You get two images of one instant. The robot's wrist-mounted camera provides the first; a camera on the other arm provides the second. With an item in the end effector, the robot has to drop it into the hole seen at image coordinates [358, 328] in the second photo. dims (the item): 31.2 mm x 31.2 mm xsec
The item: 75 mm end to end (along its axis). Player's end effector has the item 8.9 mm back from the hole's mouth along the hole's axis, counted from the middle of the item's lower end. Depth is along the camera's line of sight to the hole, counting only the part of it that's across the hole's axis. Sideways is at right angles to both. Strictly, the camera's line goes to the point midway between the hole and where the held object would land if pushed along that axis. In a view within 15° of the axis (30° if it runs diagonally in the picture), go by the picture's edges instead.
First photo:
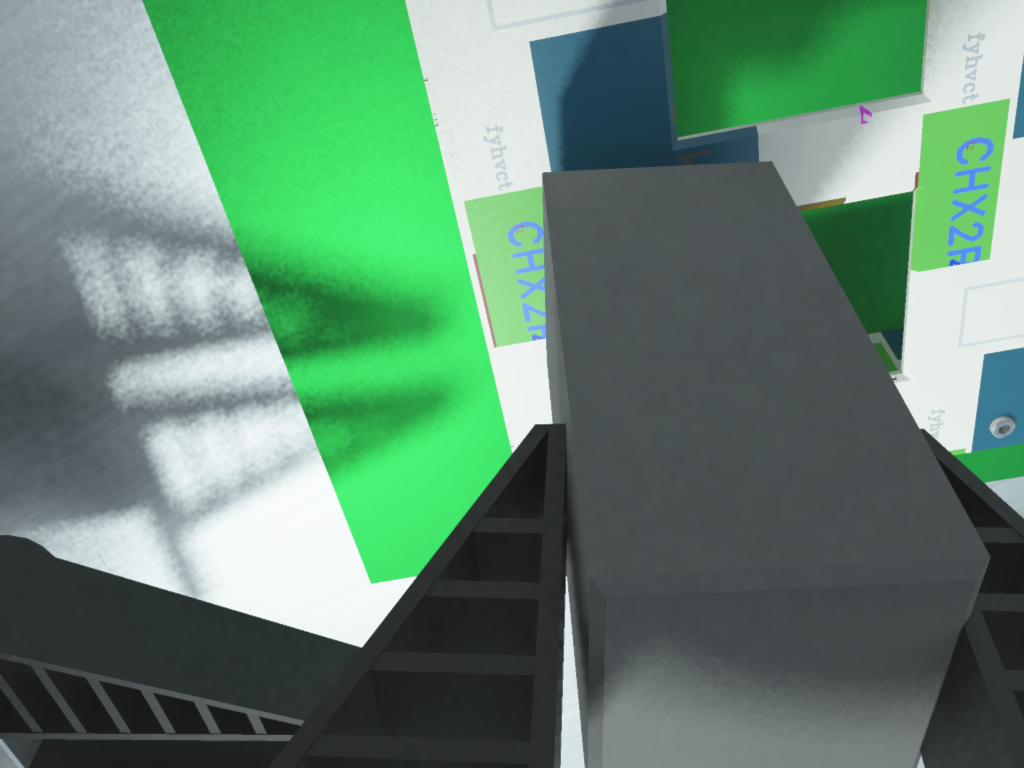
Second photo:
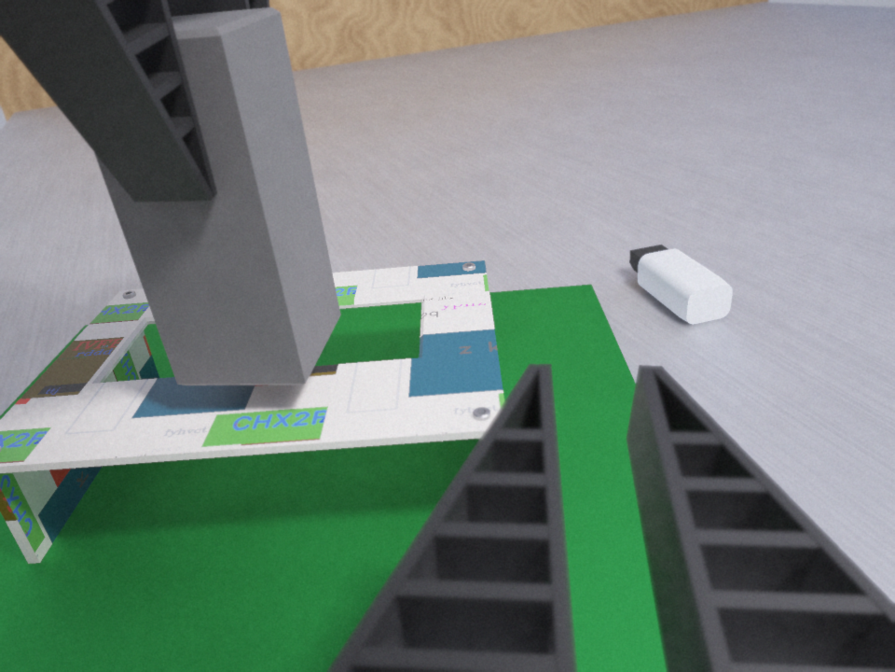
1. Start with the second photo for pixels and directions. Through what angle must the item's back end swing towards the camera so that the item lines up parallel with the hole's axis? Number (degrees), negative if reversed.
-1
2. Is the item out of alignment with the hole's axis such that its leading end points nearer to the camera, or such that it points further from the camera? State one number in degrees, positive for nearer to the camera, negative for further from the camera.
-1
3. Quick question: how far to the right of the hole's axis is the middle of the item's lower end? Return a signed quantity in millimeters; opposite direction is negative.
-25.1
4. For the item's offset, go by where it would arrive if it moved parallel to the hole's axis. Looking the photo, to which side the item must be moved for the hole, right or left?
Right
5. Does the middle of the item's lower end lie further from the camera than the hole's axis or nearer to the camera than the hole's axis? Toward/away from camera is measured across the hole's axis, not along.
nearer
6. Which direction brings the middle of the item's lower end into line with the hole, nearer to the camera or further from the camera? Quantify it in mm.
18.8 mm further
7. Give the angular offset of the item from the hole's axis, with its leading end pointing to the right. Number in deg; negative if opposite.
1
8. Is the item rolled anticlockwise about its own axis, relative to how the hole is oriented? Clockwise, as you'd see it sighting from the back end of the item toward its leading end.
no
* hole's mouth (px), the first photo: x=802, y=310
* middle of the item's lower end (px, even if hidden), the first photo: x=650, y=262
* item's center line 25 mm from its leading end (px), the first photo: x=678, y=362
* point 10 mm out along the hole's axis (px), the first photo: x=820, y=345
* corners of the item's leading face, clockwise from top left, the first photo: x=550, y=176, x=760, y=166, x=740, y=339, x=553, y=348
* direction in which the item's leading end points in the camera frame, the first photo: [-0.03, -0.60, 0.80]
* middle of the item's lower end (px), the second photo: x=265, y=351
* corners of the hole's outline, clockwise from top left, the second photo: x=307, y=305, x=421, y=296, x=418, y=356, x=285, y=366
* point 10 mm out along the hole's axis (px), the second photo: x=353, y=297
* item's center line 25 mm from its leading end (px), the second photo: x=240, y=260
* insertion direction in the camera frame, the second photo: [0.09, 0.87, 0.49]
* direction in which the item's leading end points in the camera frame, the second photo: [0.09, 0.85, 0.51]
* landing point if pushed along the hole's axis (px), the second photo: x=272, y=381
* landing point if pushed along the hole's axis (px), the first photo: x=641, y=233
